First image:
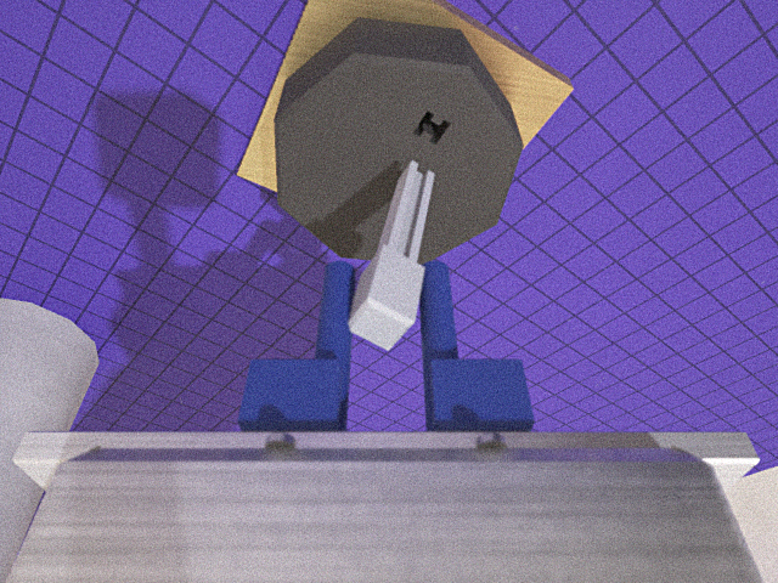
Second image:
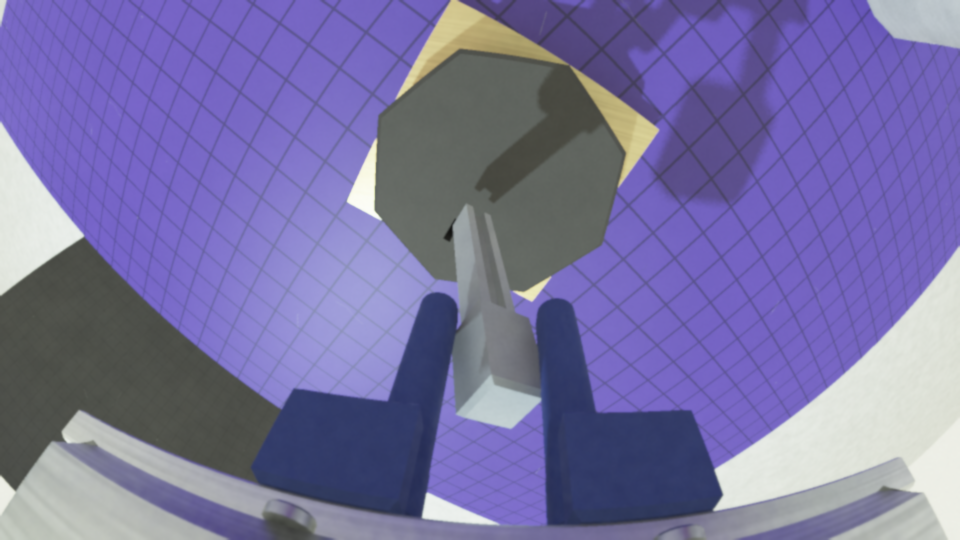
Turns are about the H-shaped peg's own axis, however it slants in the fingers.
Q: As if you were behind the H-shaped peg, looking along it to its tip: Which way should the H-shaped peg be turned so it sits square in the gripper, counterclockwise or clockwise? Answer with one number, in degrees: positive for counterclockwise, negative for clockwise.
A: 30
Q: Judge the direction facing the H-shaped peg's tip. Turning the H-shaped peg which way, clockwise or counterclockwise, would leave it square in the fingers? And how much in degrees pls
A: clockwise, 30°
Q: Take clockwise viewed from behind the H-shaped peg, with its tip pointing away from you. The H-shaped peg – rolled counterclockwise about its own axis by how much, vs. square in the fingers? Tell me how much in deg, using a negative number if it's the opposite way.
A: -30
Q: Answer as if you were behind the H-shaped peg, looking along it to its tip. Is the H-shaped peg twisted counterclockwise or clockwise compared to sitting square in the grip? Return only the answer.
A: clockwise
